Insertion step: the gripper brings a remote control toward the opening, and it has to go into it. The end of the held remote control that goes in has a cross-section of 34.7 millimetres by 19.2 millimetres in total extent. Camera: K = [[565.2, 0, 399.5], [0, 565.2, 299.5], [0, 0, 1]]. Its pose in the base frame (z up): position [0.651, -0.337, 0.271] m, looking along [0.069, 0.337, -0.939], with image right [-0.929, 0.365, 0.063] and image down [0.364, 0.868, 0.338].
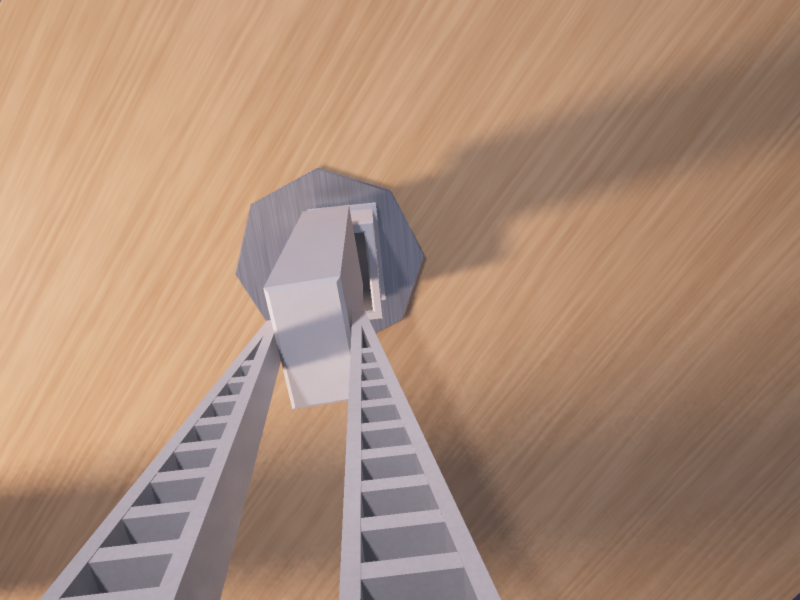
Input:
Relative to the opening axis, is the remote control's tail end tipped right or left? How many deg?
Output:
0.0°
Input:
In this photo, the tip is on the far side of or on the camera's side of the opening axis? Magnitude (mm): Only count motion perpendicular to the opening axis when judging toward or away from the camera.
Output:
camera's side, 11.2 mm
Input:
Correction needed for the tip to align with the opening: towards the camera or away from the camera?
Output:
away
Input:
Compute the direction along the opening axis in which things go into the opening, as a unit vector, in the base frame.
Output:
[0.00, 0.00, -1.00]
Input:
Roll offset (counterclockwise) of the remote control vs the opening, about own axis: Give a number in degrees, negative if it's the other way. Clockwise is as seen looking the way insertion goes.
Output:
3.1
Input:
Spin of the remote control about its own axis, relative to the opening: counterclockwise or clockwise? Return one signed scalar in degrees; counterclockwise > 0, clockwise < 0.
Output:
3.1
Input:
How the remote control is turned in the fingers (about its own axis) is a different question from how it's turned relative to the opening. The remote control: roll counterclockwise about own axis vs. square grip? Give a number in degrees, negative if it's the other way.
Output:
3.1
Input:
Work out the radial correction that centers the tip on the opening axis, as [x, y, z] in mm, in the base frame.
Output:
[0.0, 13.0, 0.0]
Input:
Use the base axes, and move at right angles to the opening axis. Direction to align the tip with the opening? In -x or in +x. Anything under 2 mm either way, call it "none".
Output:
none
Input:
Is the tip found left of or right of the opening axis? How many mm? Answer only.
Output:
left, 6.7 mm
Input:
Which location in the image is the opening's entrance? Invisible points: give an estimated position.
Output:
(345, 275)
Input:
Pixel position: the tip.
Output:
(333, 248)
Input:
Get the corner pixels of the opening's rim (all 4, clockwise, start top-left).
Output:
(317, 237), (364, 232), (373, 310), (328, 315)
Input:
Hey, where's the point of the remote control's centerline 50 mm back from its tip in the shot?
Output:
(326, 285)
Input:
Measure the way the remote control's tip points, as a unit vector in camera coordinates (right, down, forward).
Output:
[-0.06, -0.34, 0.94]
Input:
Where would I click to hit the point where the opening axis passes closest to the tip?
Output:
(345, 275)
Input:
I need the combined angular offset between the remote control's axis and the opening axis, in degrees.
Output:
0.0°
